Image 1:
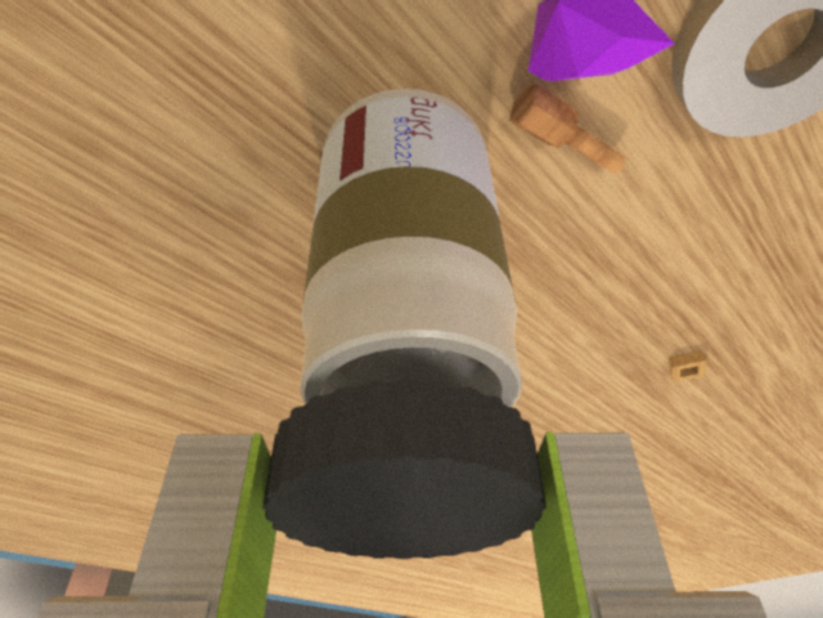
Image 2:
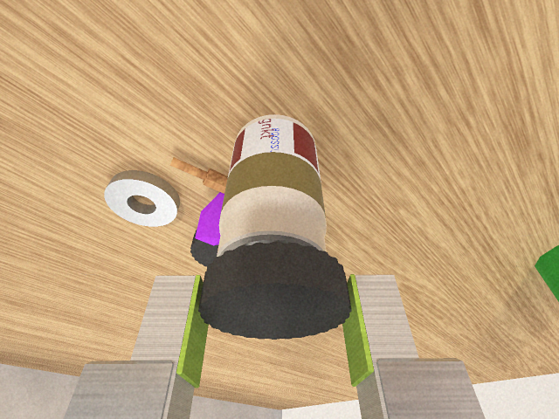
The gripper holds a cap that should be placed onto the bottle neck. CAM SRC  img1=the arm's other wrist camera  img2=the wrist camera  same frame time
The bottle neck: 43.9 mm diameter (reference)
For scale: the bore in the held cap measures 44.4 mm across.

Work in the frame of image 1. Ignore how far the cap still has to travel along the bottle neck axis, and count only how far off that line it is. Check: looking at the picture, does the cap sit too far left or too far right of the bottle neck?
Too far left

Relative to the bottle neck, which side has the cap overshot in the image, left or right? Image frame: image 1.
Left

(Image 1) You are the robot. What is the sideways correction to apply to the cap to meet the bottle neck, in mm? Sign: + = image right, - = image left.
+1.6 mm

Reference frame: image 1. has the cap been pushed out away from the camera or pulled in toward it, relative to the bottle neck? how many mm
pushed out away from the camera, 4.8 mm

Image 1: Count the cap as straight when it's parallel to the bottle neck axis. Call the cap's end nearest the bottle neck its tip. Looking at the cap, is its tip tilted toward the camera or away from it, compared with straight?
away

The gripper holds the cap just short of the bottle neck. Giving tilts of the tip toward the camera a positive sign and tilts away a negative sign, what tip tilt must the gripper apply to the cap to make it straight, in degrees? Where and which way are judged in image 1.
+2°
